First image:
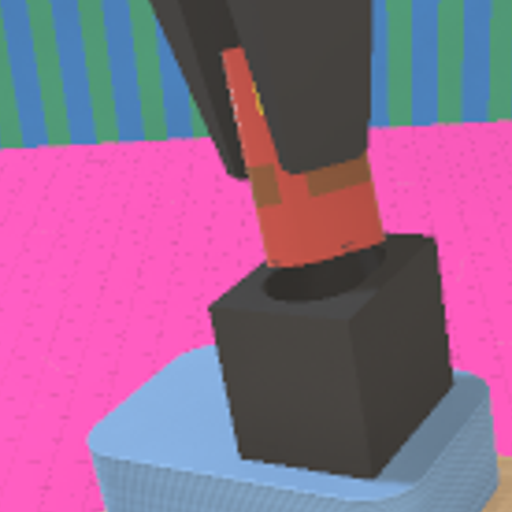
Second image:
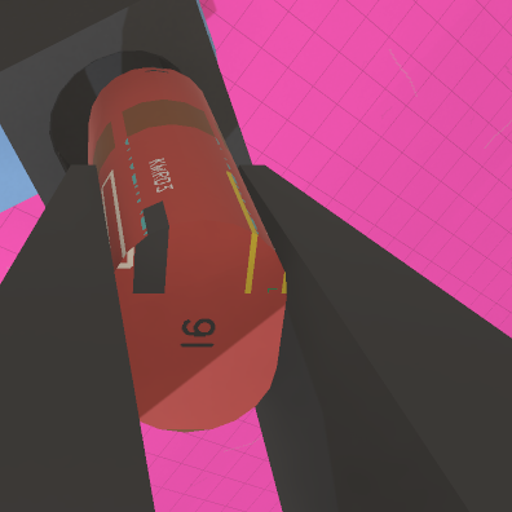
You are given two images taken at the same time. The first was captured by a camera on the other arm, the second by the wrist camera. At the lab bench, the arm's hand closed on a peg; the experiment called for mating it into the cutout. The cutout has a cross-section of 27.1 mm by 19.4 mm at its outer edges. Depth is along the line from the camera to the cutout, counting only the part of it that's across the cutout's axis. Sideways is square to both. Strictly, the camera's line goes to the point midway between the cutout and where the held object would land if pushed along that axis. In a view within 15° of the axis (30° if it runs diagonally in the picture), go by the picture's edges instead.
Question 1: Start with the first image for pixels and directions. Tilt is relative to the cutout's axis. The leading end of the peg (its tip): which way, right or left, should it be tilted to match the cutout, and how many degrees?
Left, 3°

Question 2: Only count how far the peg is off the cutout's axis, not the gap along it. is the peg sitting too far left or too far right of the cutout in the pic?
too far right

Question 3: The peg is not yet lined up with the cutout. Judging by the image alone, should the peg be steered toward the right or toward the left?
Toward the left

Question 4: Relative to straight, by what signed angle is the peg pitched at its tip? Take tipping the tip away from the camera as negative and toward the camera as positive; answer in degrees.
+15°

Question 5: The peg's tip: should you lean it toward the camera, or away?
away

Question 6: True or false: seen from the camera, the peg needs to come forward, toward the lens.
False

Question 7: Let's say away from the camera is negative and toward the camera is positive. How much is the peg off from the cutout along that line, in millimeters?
+0.6 mm

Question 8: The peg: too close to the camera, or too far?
Too close
